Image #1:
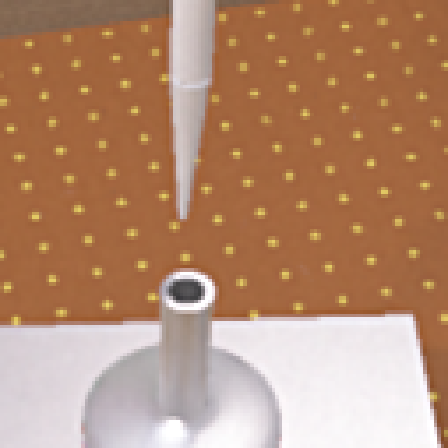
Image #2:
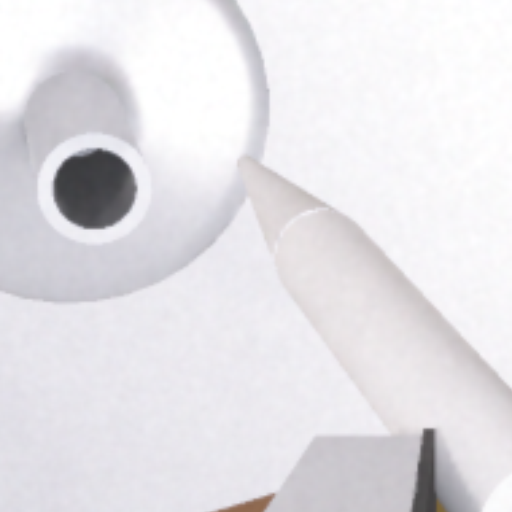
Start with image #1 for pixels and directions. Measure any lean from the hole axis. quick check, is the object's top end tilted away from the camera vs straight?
yes
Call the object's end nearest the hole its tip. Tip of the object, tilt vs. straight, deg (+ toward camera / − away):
2.5°
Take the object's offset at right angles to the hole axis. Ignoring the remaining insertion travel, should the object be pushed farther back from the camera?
No.
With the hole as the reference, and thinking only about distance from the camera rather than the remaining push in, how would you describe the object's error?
Further from the camera than the target
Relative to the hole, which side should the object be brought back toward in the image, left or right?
Right
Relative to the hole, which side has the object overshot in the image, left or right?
Left
